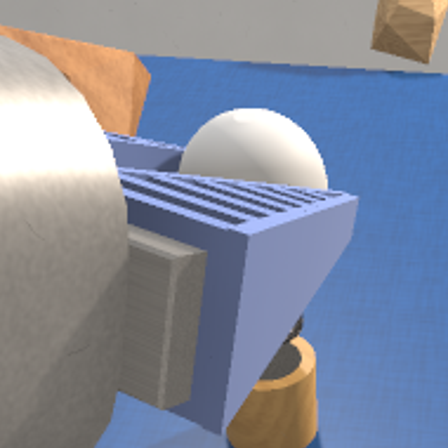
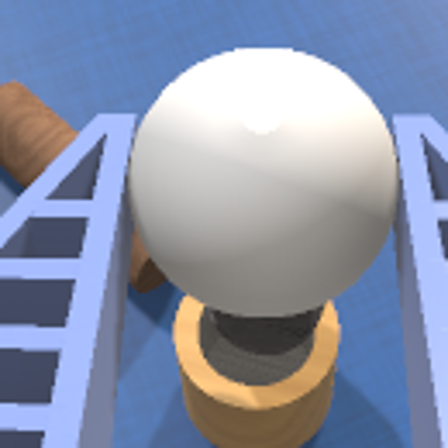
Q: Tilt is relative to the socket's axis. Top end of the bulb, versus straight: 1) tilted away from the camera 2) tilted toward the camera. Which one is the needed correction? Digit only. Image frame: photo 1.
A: 1
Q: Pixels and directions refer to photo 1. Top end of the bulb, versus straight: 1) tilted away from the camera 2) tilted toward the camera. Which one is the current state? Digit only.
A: 2
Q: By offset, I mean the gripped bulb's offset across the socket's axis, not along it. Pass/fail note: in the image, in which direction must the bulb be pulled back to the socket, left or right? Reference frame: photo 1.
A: Left
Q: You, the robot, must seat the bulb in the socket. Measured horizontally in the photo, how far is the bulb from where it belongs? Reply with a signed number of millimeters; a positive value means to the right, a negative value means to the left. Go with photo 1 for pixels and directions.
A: +1.2 mm
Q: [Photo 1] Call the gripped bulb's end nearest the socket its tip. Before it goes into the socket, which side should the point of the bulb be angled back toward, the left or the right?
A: It should be angled back toward the left.
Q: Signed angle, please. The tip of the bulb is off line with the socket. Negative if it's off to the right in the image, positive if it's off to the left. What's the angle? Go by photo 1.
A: -2°
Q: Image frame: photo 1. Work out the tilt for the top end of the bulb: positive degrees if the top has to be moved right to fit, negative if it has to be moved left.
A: +2°
